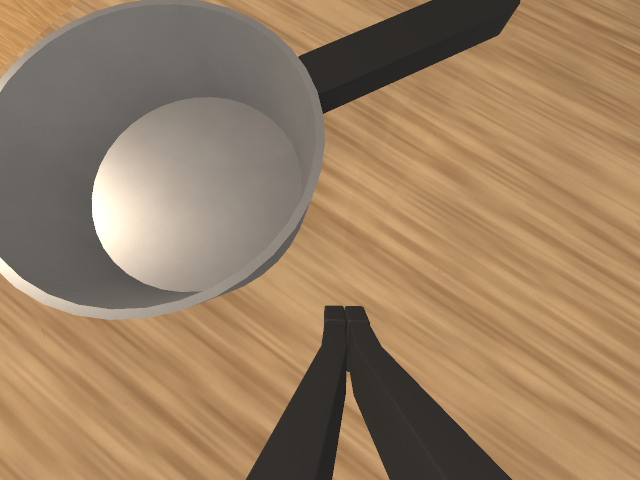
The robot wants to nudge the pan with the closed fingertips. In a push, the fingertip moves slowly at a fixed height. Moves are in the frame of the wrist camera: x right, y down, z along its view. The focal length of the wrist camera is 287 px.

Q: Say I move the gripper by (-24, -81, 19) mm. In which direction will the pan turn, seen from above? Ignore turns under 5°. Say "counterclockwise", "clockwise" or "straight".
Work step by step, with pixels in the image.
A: The push goes from (343, 328) to (288, 143).
In the image, it goes mostly up.
The center of mass is at (199, 167). Projected to the push's height, it's at (187, 154).
The push's line passes right of the center of mass.
Pushing up, right of the center of mass, turns it counterclockwise.
Answer: counterclockwise

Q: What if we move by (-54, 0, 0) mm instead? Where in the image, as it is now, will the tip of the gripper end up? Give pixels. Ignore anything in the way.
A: (210, 328)

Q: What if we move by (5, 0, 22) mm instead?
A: (350, 314)

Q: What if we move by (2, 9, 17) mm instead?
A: (344, 336)
